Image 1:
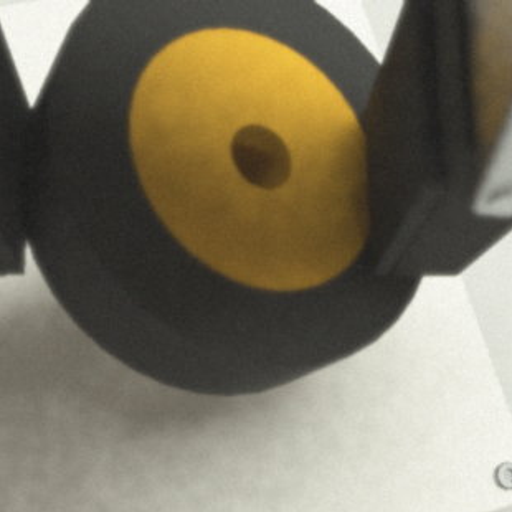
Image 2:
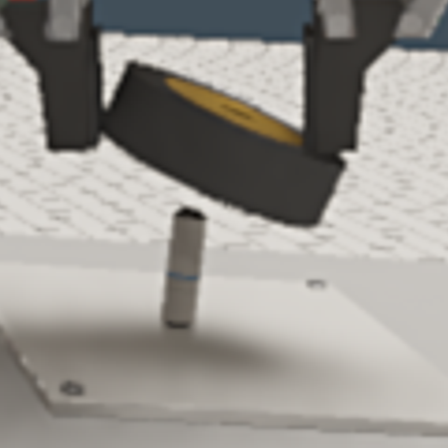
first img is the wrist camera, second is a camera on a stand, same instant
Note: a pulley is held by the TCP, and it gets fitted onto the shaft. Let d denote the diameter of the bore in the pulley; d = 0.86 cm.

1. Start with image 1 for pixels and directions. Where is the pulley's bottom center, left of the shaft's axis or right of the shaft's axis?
Right
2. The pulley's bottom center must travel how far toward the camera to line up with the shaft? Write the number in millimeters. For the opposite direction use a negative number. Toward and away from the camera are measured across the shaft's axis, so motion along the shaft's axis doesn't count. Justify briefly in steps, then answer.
Image 1: bottom at (205, 210), shaft at (180, 165)
Image 2: bottom at (206, 177), shaft at (191, 208)
Let g be the gap along the axis, d the offset away from image 1's camera, and s the offset to the right in image 1
s ≈ 5.1 mm
In image 1 it looks -5.2 mm out along the axis: 0.48 g + 0.88 d - 0.04 s = -5.2
In image 2 it looks 7.2 mm out along the axis: 0.98 g + 0.18 d - 0.04 s = 7.2
Solving: g = 9.6 mm, d = -10.9 mm
=> -10.9
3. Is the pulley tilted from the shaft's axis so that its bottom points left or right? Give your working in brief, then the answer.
Bottom at (205, 210)
10 mm back along its center line: (238, 178)
If it were straight, that would be at (215, 176)
The difference has a component of 23.0 px right
At about 7.78 px/mm, that's 23.0 / 7.78 = 3.0 mm
Its rear end leans asin(3.0 / 10) = 17° that way, so its bottom points left
=> Left
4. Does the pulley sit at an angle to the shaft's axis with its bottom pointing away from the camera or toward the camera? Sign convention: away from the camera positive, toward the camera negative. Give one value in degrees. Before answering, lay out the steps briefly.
Bottom at (205, 210)
10 mm back along its center line: (238, 178)
If it were straight, that would be at (215, 176)
The difference has a component of 5.9 px away from the camera
At about 7.07 px/mm, that's 5.9 / 7.07 = 0.8 mm
Its rear end leans asin(0.8 / 10) = 5° that way, so its bottom points toward the camera
=> -5
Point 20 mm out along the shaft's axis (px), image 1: (196, 90)
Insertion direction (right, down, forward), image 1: [-0.12, 0.21, 0.97]
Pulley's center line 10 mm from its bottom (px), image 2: (225, 136)
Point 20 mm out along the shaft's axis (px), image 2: (201, 121)
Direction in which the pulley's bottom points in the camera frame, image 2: [-0.40, 0.90, 0.18]
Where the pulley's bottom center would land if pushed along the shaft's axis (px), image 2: (201, 219)
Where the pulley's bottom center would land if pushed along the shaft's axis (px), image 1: (197, 237)
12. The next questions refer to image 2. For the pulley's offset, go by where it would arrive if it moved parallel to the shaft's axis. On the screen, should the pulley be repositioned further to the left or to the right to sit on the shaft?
It should be repositioned further to the left.
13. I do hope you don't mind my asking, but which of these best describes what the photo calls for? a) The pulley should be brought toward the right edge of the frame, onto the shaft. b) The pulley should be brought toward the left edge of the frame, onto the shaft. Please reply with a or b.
b
